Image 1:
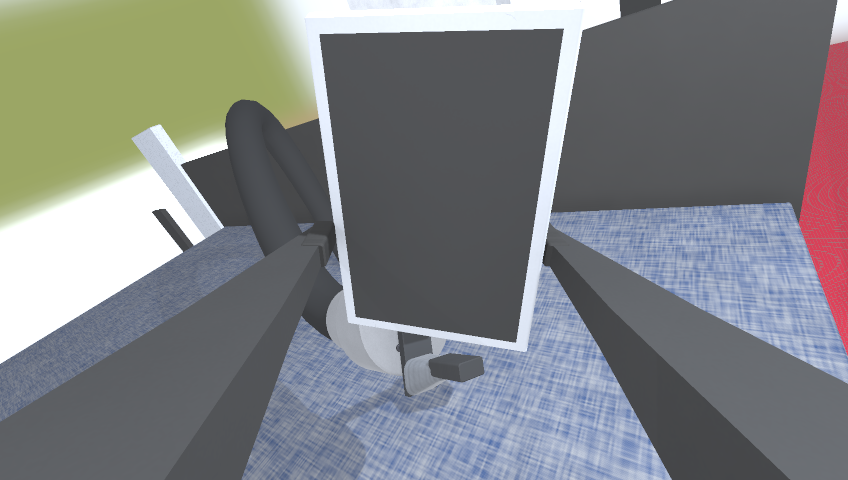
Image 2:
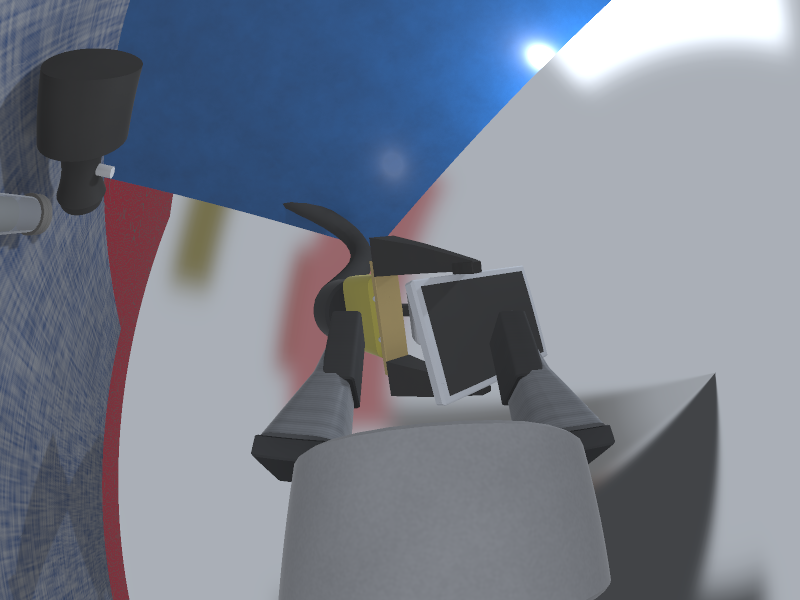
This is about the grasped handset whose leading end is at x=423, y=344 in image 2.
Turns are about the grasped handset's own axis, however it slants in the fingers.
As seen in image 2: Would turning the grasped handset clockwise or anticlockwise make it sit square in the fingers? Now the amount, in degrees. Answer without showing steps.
16° clockwise
